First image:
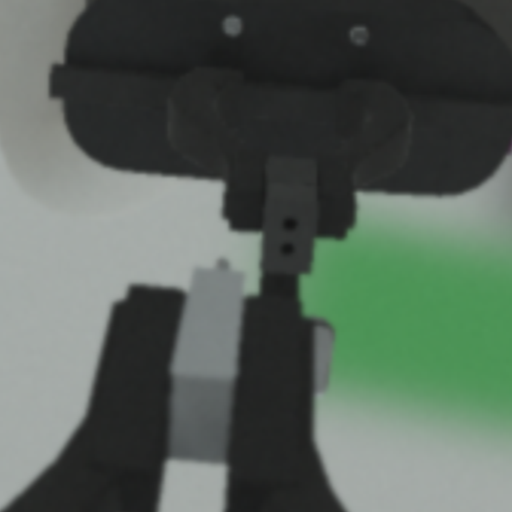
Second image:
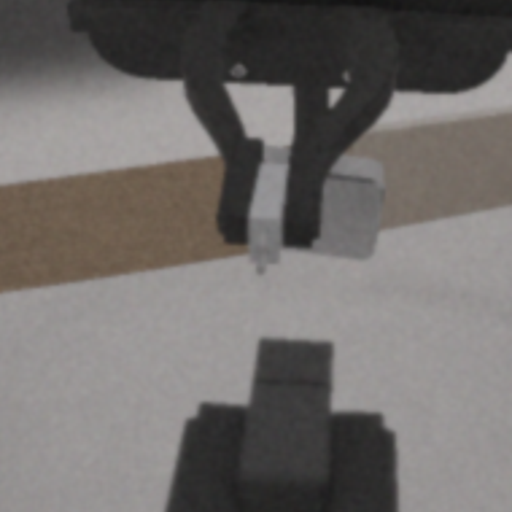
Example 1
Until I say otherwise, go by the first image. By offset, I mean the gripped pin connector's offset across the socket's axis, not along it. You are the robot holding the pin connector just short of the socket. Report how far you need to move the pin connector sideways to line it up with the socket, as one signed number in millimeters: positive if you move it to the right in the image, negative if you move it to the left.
+9.6 mm
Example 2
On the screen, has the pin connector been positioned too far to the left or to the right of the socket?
It has been positioned too far to the left.
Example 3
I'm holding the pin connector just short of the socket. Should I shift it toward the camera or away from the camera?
I should shift it away from the camera.
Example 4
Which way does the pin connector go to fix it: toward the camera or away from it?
Away from the camera, 16.4 mm.
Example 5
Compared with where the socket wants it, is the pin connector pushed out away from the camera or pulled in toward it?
Pulled in
